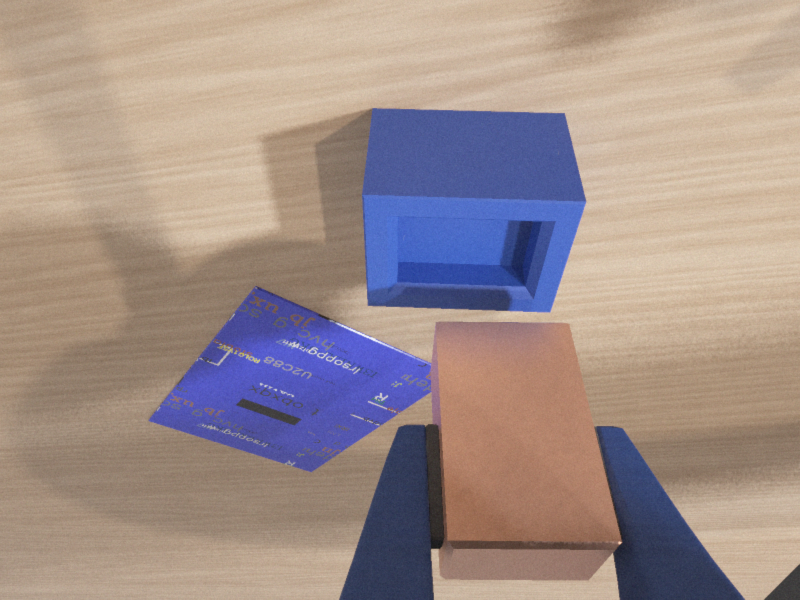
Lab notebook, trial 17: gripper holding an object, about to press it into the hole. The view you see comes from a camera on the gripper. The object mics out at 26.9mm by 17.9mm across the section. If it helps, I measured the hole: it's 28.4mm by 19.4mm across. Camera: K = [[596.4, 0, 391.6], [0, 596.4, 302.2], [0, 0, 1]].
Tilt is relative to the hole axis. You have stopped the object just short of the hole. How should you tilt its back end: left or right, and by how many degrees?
Left, 3°

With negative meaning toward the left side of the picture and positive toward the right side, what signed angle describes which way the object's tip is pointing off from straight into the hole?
-3°

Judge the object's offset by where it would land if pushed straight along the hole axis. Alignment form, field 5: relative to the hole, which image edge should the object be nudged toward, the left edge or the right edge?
Left edge

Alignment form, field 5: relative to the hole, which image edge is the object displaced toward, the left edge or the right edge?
Right edge

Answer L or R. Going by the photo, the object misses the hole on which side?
R

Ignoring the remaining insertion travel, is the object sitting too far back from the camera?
Yes.

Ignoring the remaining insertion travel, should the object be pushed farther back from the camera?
No.
